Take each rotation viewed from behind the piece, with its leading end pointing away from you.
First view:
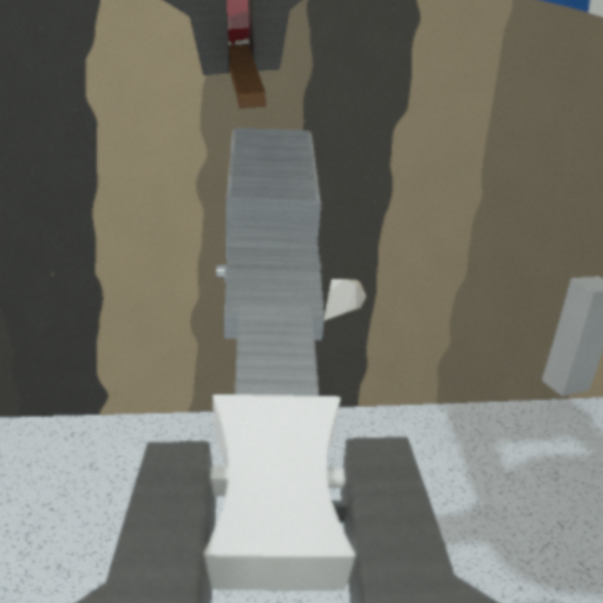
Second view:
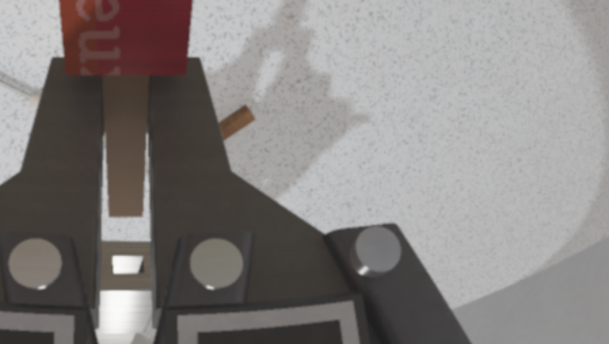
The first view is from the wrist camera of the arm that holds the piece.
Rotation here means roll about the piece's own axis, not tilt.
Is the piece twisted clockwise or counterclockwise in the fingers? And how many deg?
3 degrees clockwise
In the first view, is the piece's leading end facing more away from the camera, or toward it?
Away
